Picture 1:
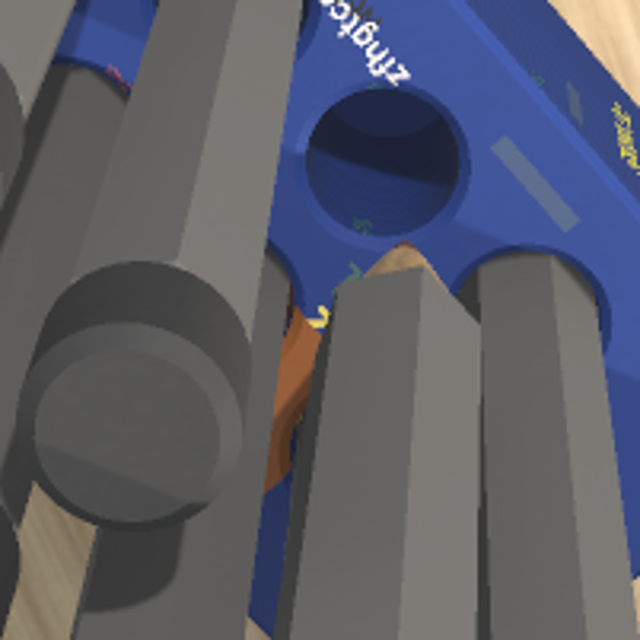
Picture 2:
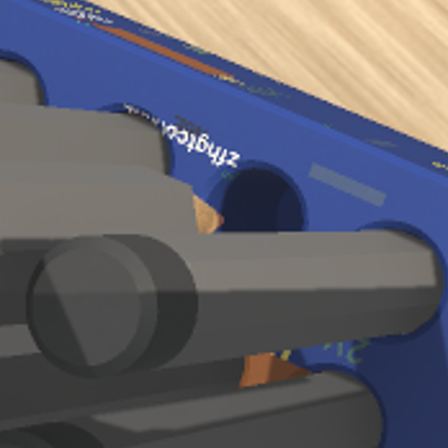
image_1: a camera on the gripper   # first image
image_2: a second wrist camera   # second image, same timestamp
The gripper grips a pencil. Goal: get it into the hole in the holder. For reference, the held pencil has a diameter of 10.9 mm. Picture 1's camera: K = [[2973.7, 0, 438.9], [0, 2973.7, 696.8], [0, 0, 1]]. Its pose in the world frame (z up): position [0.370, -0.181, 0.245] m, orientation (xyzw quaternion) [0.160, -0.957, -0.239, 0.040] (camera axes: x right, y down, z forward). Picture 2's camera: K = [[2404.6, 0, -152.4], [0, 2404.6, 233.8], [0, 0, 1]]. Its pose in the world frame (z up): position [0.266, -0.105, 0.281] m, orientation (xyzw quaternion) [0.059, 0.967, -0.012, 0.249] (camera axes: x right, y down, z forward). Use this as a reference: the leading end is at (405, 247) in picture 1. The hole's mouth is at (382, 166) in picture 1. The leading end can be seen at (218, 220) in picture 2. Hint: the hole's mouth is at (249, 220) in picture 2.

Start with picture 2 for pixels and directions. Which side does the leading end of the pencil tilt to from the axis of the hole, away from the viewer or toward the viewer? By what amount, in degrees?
Toward, 1°
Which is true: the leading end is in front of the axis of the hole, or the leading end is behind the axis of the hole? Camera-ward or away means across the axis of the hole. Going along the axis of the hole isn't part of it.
In front
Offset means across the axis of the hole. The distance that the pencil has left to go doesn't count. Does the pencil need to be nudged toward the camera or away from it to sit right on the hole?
Away from it
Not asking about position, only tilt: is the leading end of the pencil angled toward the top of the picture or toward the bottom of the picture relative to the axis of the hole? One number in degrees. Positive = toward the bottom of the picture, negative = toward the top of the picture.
0
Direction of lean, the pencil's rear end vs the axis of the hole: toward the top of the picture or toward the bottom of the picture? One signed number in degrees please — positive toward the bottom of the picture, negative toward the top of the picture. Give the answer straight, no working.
0
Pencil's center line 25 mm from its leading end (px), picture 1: (394, 382)
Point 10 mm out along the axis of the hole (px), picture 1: (379, 210)
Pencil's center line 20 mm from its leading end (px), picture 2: (142, 221)
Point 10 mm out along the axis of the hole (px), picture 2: (217, 220)
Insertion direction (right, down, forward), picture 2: [0.48, -0.01, 0.88]
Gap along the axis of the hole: 15 mm
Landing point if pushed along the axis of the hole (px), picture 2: (268, 220)
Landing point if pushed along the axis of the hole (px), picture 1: (407, 178)
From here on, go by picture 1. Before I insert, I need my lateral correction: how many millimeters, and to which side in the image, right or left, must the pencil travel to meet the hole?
2 mm, left
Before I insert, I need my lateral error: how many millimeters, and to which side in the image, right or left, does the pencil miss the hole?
2 mm, right
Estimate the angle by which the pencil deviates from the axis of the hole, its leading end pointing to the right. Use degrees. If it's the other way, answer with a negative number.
+1
